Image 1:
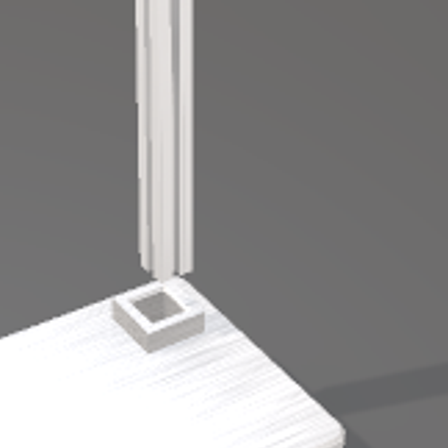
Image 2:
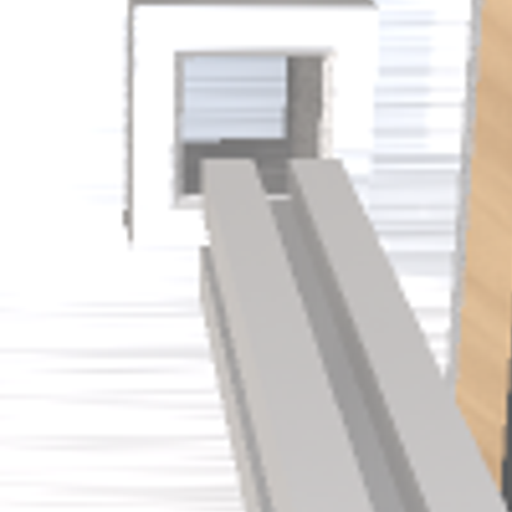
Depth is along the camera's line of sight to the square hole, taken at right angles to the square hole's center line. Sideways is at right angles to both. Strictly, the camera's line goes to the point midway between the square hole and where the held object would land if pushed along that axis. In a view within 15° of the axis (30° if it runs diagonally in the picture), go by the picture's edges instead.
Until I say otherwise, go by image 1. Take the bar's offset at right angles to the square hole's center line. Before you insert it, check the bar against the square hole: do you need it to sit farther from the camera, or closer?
Farther
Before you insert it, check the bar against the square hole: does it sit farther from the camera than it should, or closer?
Closer
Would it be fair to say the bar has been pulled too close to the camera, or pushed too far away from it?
pulled
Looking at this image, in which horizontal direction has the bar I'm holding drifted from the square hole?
To the right.
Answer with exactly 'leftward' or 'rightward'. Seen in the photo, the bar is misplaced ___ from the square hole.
rightward
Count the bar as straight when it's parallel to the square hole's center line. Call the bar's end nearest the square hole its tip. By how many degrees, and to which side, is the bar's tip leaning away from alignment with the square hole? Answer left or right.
2 degrees, right
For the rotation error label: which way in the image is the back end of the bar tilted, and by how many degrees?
Left, 2°
